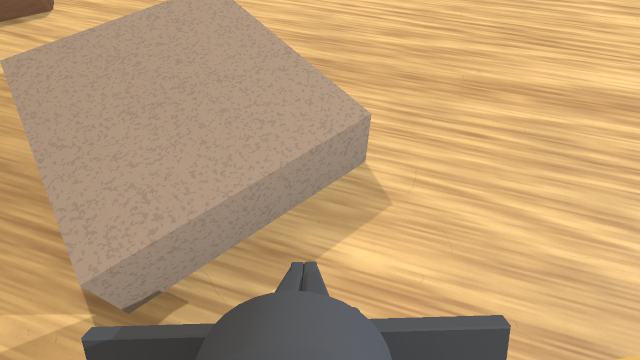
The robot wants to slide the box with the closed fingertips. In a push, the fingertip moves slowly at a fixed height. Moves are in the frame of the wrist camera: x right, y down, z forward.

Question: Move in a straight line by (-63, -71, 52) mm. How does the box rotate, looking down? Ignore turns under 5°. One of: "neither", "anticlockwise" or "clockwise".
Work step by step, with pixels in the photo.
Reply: The push goes from (304, 270) to (202, 130).
In the photo, it goes mostly up.
The center of mass is at (181, 110). Projected to the push's height, it's at (172, 92).
The push's line passes through the center of mass.
Pushing up, through the center of mass, slides it with almost no turn.
Answer: neither
